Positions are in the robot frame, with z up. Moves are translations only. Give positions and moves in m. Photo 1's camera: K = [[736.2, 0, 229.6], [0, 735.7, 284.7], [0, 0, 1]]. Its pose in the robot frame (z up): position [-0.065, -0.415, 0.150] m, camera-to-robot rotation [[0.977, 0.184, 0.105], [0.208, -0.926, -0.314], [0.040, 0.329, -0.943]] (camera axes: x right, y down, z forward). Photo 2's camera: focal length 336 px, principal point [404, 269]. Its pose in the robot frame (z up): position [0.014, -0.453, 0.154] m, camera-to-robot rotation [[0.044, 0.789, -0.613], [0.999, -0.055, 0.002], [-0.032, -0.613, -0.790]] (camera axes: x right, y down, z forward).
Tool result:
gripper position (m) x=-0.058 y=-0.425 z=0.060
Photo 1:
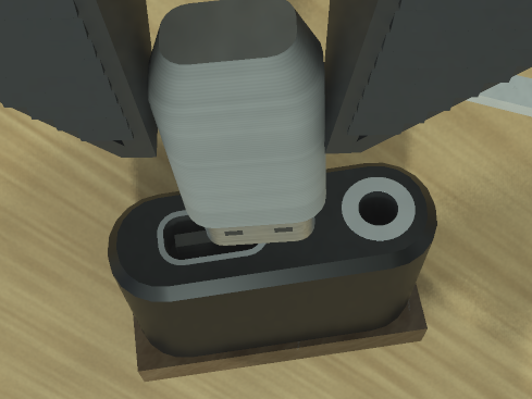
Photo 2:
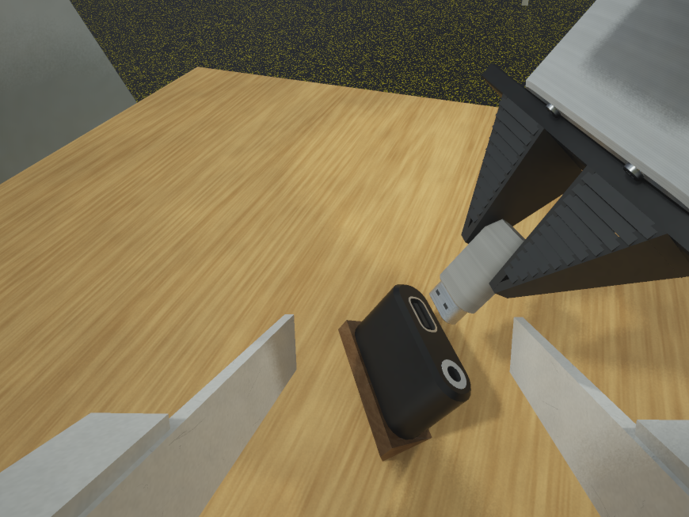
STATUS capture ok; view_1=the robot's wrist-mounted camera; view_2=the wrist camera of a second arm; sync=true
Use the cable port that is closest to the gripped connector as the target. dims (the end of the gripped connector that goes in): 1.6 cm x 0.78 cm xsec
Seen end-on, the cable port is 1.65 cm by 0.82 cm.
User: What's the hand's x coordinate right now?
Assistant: -0.058
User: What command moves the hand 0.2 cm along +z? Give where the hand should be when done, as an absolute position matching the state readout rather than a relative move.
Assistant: x=-0.058 y=-0.425 z=0.062
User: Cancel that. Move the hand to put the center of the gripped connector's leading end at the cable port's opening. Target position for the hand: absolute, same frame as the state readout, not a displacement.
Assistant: x=-0.064 y=-0.432 z=0.047
